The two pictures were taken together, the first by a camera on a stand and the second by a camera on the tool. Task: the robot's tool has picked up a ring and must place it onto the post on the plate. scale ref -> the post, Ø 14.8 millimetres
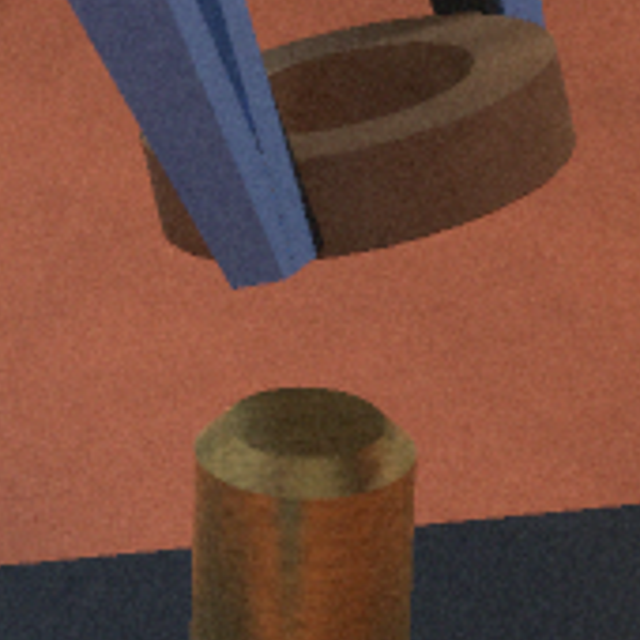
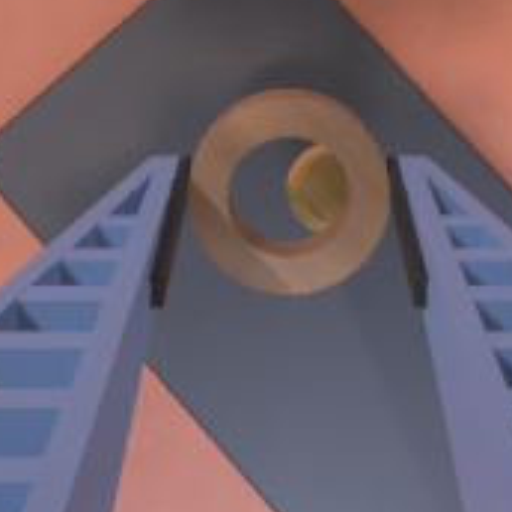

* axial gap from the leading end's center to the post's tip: 14.6 mm

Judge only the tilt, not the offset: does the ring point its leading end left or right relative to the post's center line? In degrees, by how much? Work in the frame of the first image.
14° right

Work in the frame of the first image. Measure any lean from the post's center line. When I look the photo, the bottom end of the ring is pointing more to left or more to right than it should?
right
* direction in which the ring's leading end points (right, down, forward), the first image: [0.22, 0.93, 0.28]
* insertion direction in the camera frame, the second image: [0.00, 0.12, 0.99]

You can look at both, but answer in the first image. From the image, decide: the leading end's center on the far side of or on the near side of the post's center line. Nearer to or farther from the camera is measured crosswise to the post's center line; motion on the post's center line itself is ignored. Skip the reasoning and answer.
far side

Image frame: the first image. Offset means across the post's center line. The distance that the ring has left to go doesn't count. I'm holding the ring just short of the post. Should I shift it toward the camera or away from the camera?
I should shift it toward the camera.

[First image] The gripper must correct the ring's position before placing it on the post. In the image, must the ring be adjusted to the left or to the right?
To the left

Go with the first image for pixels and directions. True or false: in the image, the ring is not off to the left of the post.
True
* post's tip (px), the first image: (305, 422)
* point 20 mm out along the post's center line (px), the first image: (313, 146)
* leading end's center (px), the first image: (369, 185)

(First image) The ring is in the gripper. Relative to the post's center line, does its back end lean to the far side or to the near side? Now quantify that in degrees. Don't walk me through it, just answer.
6° to the far side
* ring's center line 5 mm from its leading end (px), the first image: (353, 115)
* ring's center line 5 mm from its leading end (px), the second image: (288, 193)
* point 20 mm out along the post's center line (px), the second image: (339, 188)
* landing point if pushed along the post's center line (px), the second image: (288, 184)
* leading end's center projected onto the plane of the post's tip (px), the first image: (363, 383)
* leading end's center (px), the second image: (288, 184)
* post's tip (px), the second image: (333, 188)
